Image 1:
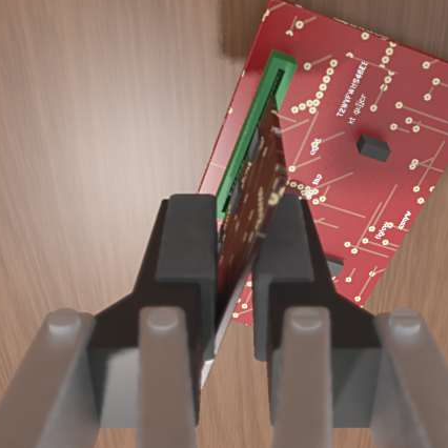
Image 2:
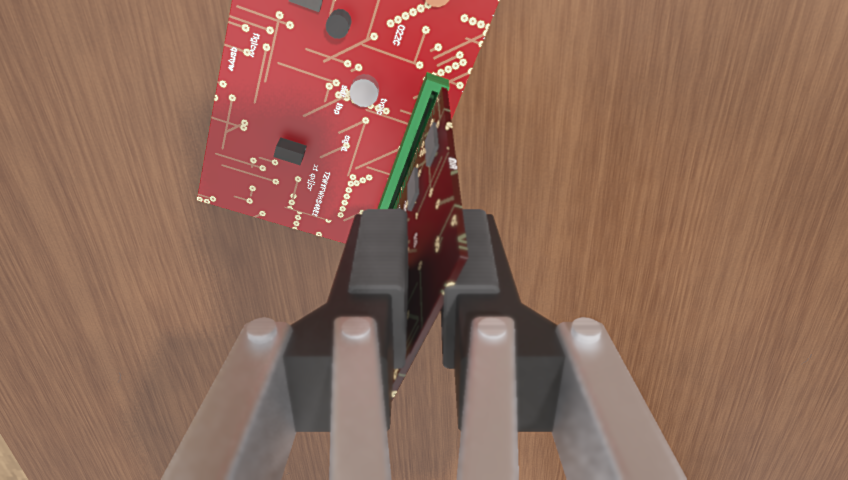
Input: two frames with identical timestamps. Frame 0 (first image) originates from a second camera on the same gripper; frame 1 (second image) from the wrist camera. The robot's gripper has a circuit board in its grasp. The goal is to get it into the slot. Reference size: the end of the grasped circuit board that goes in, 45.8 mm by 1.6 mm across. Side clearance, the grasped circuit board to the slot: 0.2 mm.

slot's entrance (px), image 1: [251, 145]
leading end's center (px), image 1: [243, 174]
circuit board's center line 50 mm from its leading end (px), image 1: [239, 256]
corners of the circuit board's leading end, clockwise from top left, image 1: [269, 95], [275, 97], [219, 245], [213, 243]
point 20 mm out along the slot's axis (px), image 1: [253, 179]
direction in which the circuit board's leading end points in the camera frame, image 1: [0.03, -0.40, 0.91]
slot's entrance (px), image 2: [408, 164]
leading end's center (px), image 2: [415, 159]
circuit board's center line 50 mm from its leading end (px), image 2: [419, 287]
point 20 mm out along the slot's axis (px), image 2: [406, 196]
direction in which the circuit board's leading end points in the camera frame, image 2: [-0.03, -0.65, 0.76]
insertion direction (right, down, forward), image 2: [0.00, -0.53, 0.85]
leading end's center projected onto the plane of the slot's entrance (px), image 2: [415, 148]
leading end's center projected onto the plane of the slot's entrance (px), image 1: [242, 161]
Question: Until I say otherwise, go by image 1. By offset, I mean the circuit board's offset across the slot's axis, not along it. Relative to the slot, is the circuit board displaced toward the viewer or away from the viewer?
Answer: Away from the viewer
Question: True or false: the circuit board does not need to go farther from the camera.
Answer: True
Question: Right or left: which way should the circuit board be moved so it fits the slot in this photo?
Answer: right
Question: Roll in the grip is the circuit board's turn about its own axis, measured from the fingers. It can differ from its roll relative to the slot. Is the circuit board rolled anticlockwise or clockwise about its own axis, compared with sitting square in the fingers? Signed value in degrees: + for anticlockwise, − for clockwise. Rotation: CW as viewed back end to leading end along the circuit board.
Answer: -19
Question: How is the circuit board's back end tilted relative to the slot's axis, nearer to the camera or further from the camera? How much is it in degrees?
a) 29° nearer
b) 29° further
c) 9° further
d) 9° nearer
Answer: d
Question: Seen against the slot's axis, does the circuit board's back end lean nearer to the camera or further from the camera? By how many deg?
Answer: nearer, 9°
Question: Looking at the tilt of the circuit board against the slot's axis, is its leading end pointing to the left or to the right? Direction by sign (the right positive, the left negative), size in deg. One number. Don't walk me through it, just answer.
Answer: +1
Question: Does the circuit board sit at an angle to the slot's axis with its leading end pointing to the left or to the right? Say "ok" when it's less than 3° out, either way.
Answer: ok
